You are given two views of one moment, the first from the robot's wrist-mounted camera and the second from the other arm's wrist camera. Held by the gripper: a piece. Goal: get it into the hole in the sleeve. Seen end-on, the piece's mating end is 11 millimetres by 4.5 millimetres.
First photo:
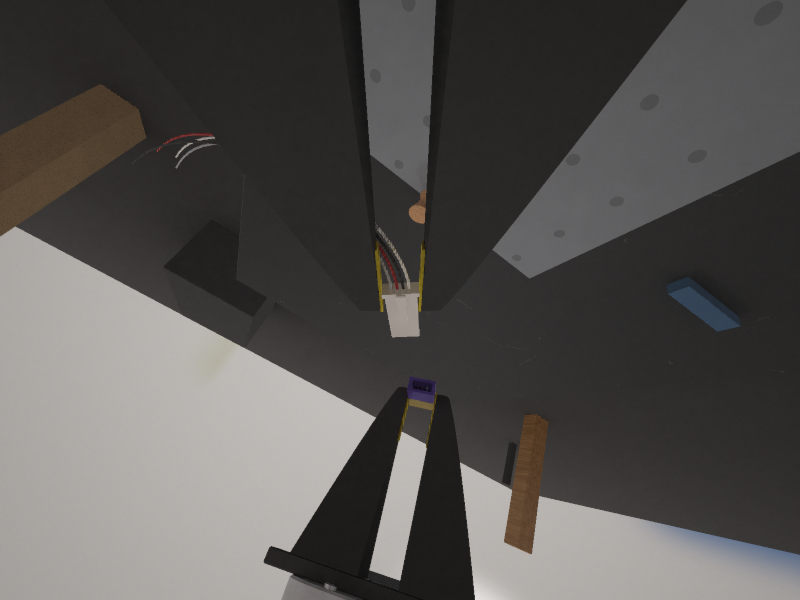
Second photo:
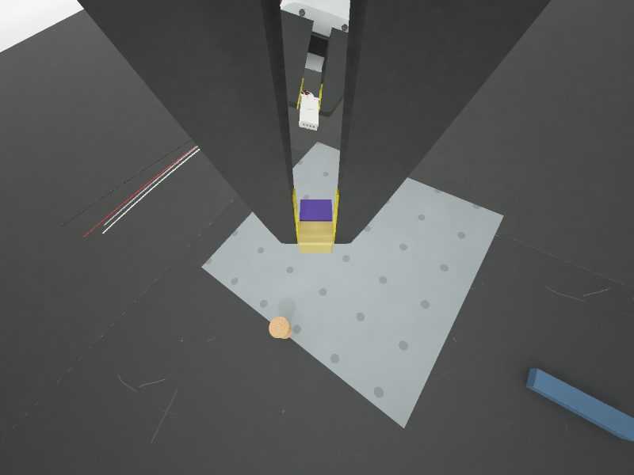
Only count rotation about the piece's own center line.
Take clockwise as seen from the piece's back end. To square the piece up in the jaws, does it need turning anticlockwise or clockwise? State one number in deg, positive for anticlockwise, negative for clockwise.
0.0
